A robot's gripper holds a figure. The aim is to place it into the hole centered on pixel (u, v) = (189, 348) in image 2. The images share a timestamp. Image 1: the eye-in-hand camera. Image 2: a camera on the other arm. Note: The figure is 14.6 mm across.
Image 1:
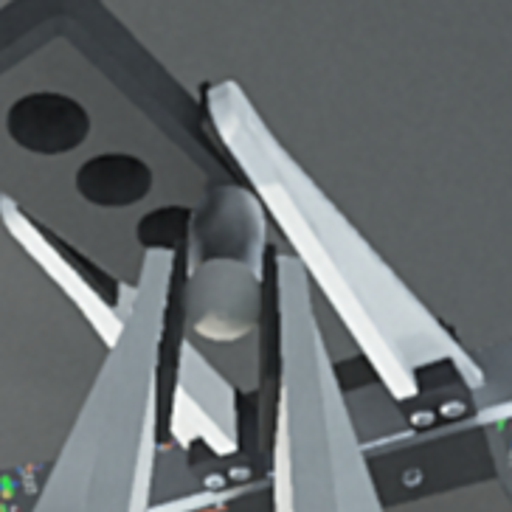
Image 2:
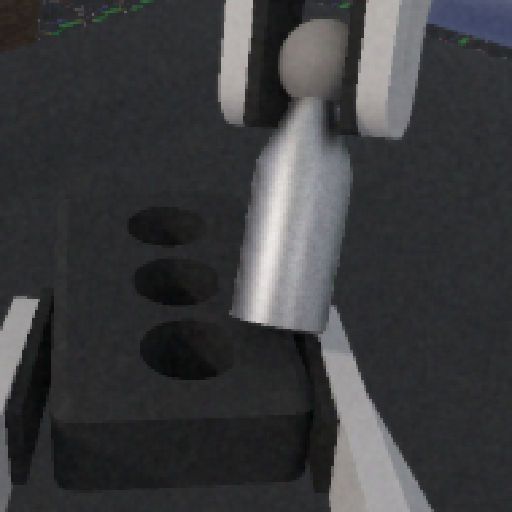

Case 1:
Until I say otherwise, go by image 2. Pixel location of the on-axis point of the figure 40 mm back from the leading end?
(322, 61)
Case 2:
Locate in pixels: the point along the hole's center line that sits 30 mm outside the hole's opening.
(197, 170)
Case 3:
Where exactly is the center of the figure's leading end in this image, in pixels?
(277, 325)
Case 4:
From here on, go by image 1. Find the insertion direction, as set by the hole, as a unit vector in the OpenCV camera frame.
[-0.07, -0.75, 0.65]
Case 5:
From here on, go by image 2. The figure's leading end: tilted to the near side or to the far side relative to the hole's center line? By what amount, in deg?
near side, 29.8°
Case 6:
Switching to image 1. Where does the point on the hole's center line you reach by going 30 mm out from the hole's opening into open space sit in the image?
(181, 350)
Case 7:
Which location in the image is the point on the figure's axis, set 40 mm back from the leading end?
(222, 299)
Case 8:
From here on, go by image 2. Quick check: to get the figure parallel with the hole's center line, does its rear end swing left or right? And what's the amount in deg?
left, 4.9°
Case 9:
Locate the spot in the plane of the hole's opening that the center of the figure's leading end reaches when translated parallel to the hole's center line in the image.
(275, 347)
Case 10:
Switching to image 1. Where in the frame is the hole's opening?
(171, 230)
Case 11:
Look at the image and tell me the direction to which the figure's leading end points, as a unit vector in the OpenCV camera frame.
[0.07, -0.34, 0.94]
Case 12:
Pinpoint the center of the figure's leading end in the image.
(227, 219)
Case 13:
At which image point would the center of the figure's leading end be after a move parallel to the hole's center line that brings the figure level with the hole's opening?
(225, 204)
